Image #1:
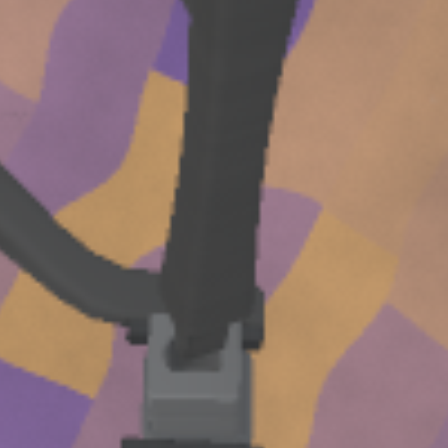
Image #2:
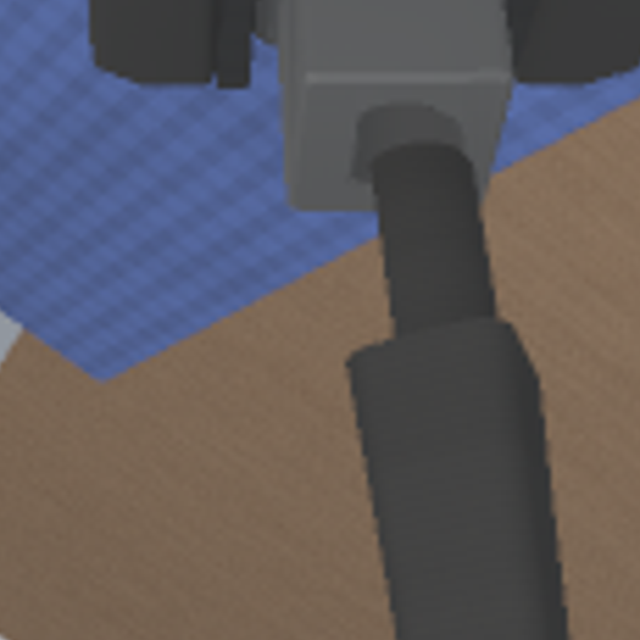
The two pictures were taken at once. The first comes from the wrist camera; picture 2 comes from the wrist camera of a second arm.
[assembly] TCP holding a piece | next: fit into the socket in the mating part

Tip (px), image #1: (199, 342)
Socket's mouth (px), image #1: (194, 354)
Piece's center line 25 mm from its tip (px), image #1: (212, 243)
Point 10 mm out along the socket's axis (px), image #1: (191, 321)
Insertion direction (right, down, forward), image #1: [0.15, 0.47, 0.87]
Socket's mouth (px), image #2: (396, 149)
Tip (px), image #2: (414, 175)
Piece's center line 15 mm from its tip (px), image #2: (450, 417)
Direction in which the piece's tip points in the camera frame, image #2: [-0.03, -0.88, 0.48]
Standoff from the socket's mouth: 1.2 mm
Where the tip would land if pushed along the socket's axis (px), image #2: (413, 157)
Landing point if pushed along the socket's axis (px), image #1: (200, 346)
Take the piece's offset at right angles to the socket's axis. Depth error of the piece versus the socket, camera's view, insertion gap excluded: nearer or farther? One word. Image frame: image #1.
farther
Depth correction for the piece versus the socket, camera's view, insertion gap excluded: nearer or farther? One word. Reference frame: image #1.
nearer
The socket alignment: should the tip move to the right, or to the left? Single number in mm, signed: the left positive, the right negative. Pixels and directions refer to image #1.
0.8
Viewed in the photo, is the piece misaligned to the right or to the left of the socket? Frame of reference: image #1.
Right
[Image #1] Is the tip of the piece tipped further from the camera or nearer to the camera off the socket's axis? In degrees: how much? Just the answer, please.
2.4 degrees nearer
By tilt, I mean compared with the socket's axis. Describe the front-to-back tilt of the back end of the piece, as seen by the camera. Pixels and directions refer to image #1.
Leaning away from the camera
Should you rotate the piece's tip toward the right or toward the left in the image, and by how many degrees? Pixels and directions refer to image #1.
Toward the right, 4.5°
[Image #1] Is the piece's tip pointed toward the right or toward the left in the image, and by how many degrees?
Toward the left, 4.5°
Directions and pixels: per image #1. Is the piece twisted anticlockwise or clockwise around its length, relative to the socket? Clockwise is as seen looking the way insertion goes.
Anticlockwise
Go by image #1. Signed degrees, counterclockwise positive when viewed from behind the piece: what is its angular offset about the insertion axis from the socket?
+23.6
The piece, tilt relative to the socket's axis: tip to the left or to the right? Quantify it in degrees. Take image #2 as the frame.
1.9 degrees left
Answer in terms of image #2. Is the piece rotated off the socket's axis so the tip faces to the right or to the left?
Left
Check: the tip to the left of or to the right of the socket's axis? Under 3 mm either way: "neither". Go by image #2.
neither
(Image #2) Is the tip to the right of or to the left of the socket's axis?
Right
